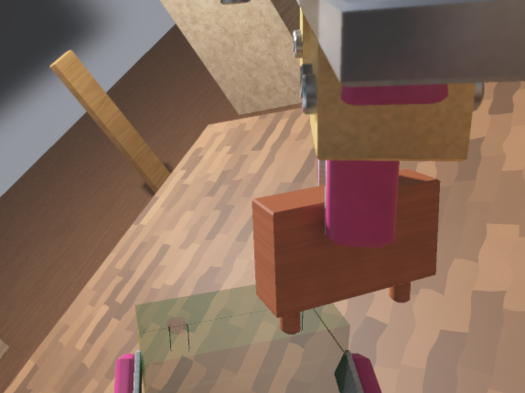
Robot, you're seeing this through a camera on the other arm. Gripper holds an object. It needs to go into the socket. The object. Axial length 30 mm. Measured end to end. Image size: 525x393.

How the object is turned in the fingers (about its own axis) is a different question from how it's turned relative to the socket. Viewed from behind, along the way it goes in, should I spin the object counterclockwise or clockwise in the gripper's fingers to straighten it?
clockwise

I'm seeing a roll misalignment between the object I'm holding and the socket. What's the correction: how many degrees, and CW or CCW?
7° CW

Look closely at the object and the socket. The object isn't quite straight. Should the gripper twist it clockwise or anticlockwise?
clockwise

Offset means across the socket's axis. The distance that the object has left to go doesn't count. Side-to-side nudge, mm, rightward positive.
-24.4 mm

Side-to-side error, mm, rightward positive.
24.4 mm

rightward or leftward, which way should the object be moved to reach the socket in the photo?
leftward

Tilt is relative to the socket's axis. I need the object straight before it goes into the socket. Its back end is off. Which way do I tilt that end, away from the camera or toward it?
Toward the camera.

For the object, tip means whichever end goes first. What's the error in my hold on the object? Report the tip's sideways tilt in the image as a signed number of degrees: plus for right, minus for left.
3°
